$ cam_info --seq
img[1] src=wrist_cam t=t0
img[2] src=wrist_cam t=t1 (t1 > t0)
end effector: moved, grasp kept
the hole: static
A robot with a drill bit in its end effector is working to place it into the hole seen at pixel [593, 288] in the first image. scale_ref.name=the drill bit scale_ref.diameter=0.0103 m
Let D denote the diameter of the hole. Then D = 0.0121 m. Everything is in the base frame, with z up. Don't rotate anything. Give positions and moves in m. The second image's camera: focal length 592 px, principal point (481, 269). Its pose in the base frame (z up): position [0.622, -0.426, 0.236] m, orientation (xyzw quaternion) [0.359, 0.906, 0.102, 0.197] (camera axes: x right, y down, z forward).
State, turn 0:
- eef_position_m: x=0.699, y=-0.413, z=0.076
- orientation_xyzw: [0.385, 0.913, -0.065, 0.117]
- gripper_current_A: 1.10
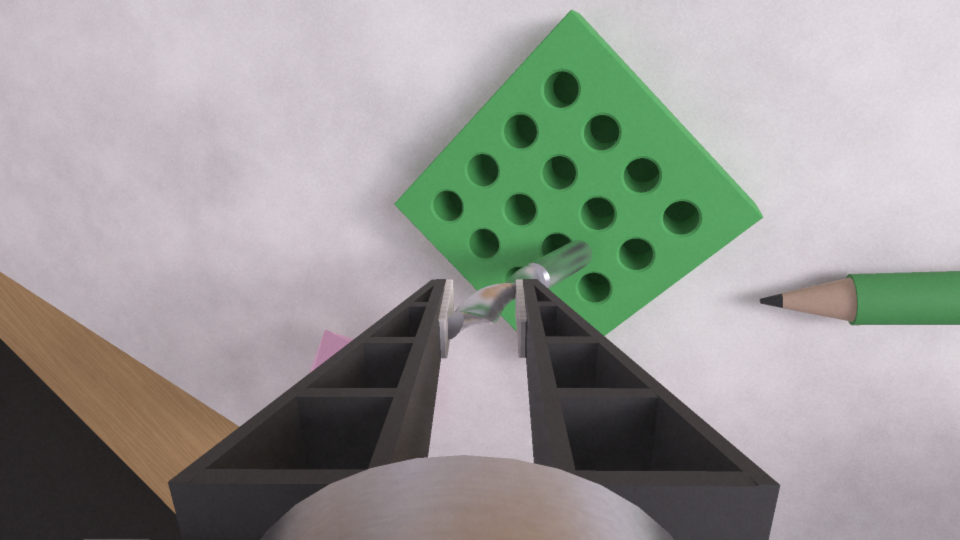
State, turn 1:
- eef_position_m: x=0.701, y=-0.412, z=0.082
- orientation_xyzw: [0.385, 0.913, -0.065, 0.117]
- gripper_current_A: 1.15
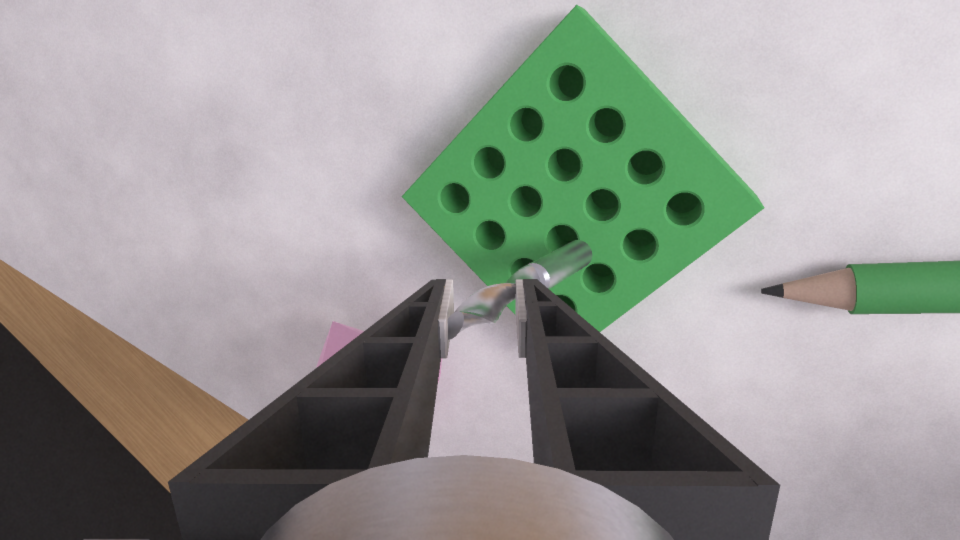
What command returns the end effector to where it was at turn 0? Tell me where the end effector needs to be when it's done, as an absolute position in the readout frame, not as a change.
x=0.699, y=-0.413, z=0.076
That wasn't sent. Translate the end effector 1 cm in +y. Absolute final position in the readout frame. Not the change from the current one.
x=0.701, y=-0.402, z=0.082
